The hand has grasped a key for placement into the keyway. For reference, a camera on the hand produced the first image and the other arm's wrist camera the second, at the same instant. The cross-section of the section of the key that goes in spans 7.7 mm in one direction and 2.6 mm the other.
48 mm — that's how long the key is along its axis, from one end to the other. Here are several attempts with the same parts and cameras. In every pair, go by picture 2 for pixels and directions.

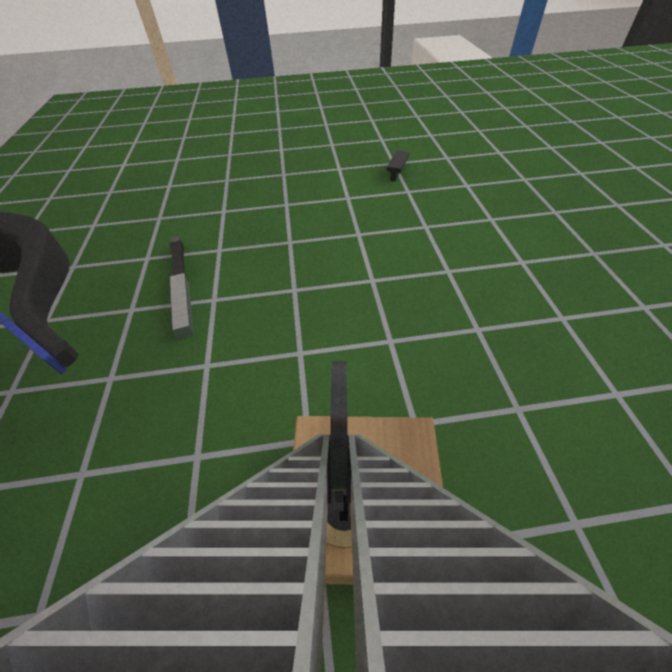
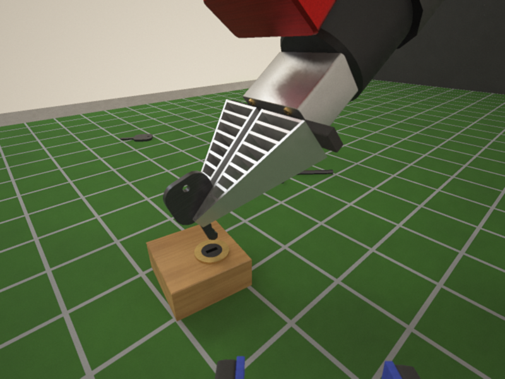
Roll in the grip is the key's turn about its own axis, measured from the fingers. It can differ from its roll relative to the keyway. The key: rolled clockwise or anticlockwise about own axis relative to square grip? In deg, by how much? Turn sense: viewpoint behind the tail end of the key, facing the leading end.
0 degrees
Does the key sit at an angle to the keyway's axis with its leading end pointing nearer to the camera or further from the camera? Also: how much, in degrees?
further, 7 degrees
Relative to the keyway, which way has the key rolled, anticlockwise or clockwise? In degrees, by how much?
anticlockwise, 2 degrees
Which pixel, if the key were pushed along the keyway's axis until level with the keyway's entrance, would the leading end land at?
(216, 249)
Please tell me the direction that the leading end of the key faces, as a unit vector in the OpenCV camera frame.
[0.31, 0.74, 0.60]

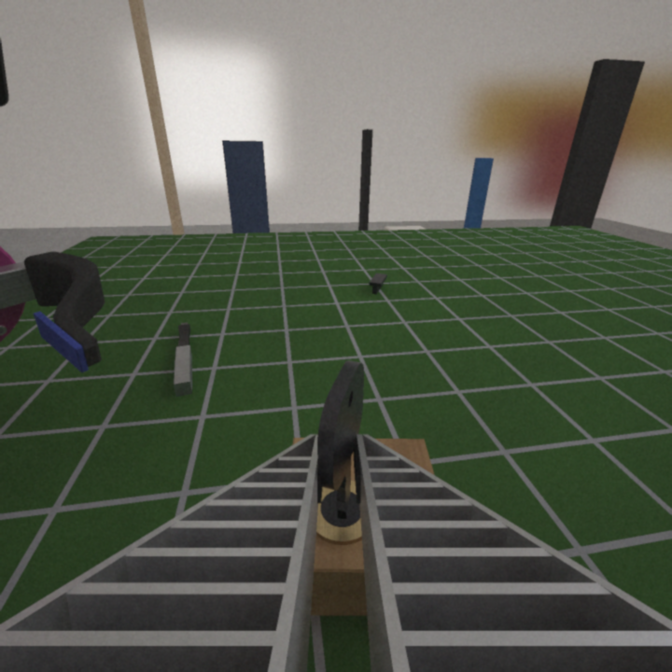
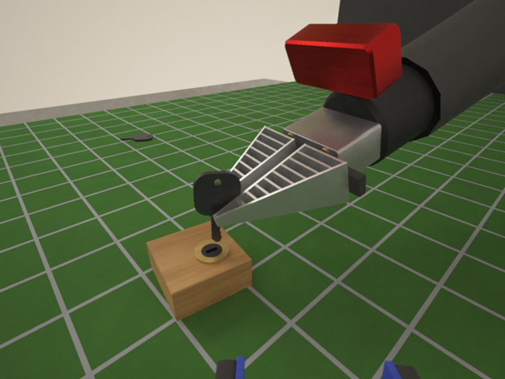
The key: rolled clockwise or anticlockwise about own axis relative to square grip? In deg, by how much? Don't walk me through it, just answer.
clockwise, 17 degrees
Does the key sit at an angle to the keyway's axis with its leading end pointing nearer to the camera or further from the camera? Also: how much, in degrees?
0 degrees
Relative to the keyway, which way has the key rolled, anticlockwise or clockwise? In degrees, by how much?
clockwise, 17 degrees
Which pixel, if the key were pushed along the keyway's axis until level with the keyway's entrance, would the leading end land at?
(217, 247)
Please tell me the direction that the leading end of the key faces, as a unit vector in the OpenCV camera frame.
[-0.05, 0.88, 0.47]

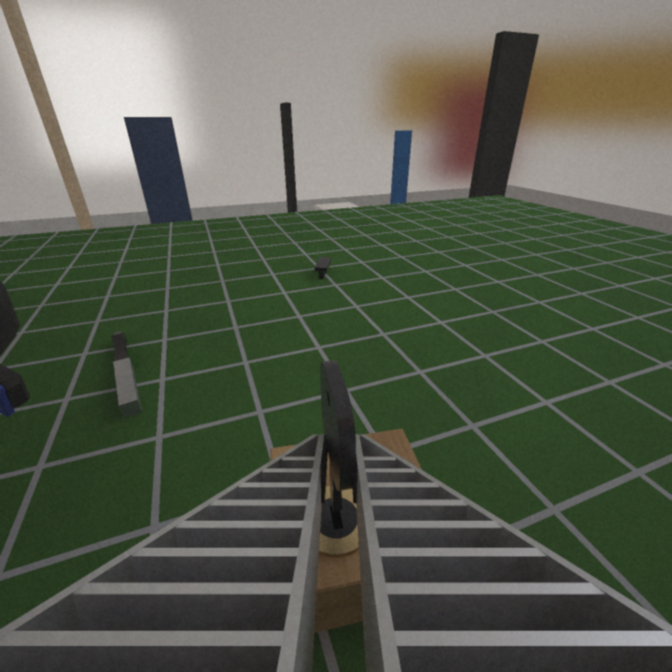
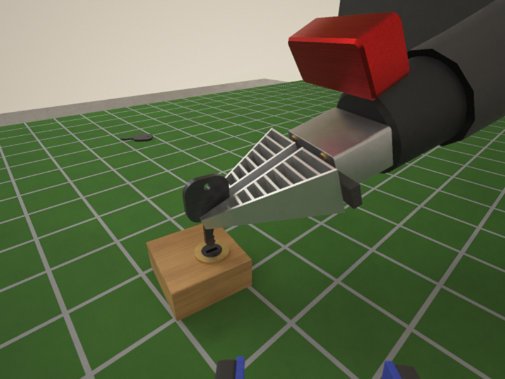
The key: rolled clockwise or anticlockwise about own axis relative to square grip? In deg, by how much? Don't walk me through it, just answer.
anticlockwise, 11 degrees
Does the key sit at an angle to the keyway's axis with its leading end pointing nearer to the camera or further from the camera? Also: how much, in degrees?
0 degrees
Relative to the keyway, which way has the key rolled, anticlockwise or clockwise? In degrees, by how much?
0 degrees
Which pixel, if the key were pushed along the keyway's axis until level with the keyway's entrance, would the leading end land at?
(211, 250)
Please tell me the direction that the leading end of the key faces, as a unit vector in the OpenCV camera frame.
[0.00, 0.87, 0.48]

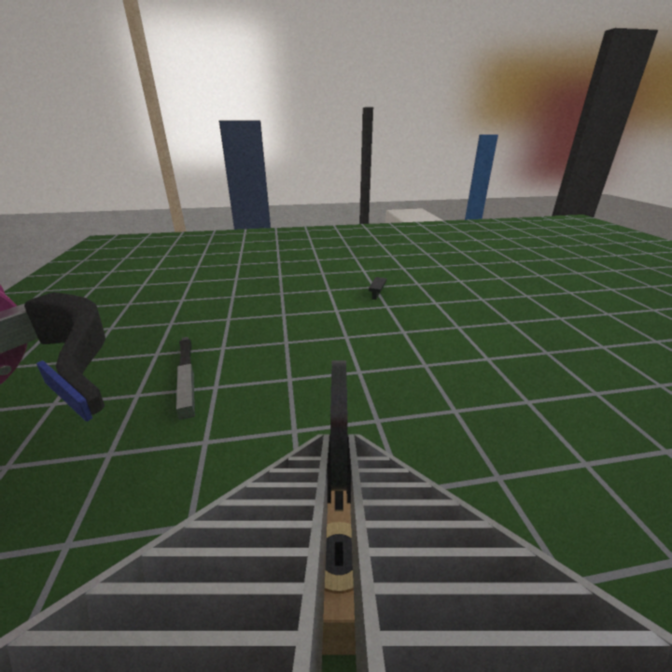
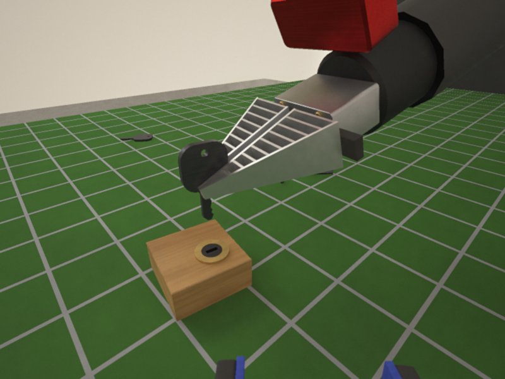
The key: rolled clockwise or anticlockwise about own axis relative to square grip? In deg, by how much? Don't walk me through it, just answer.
0 degrees
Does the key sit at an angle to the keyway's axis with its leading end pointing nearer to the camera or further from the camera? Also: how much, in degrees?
0 degrees
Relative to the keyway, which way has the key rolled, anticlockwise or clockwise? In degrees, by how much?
0 degrees
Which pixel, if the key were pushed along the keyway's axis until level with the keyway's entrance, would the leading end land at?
(211, 250)
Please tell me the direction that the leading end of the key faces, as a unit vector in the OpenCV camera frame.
[0.00, 0.87, 0.49]
